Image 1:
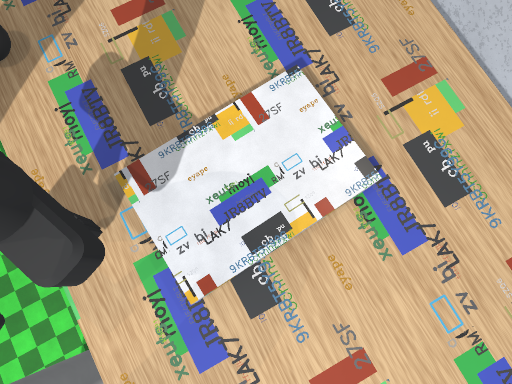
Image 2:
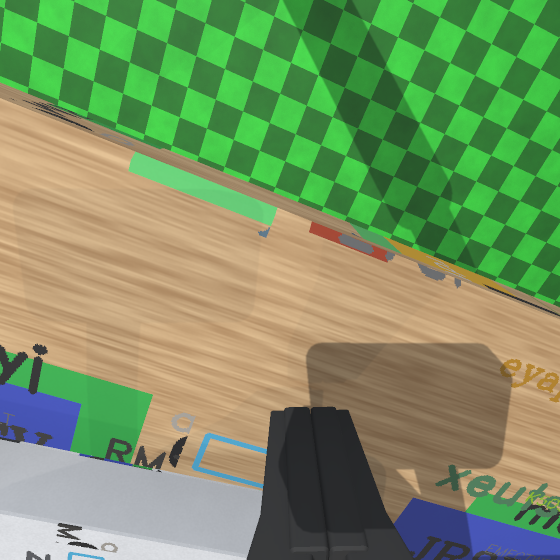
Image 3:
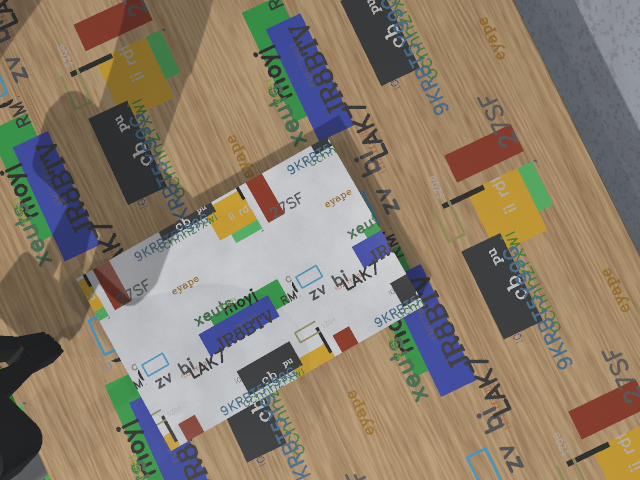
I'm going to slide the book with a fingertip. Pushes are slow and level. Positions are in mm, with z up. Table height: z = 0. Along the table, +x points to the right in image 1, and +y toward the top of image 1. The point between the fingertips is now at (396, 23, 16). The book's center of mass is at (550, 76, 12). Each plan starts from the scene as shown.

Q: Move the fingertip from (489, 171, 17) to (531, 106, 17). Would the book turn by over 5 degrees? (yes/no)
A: no

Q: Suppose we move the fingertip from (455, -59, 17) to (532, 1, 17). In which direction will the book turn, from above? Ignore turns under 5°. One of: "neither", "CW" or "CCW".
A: CCW

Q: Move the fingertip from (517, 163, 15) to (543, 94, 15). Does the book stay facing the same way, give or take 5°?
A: Yes.

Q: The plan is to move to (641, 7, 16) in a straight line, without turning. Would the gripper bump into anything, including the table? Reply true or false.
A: true

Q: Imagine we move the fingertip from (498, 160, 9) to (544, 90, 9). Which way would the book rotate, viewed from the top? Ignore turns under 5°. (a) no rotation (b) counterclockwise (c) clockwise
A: a
